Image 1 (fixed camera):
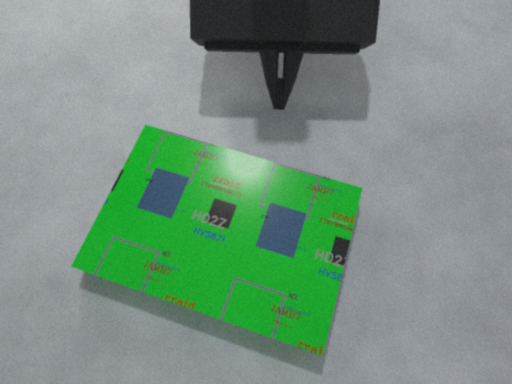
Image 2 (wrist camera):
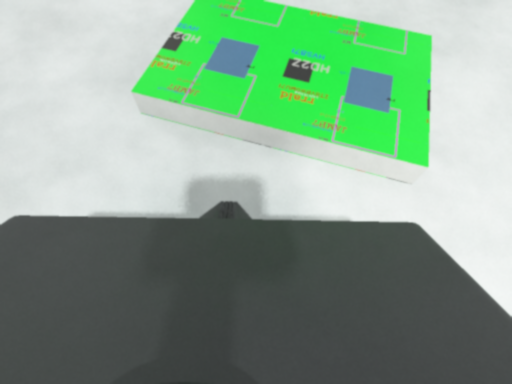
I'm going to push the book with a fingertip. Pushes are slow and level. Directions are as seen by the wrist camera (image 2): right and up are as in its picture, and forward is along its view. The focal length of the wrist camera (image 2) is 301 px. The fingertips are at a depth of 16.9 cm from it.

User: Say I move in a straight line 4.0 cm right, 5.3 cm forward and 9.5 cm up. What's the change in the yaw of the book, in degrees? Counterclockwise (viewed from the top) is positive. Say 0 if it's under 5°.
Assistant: 0

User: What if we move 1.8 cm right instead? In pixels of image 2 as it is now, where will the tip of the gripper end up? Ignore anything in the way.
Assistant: (260, 205)
